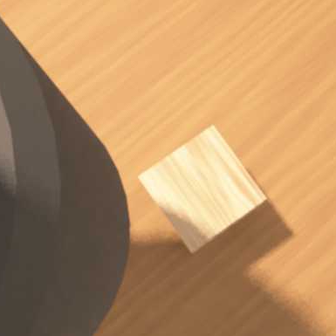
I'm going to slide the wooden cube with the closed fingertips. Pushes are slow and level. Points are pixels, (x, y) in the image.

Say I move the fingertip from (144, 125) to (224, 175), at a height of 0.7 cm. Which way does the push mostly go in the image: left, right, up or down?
right

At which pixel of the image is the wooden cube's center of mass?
(201, 194)

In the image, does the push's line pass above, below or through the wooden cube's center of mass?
Above it

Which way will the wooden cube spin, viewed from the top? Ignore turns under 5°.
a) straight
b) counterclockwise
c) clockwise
c
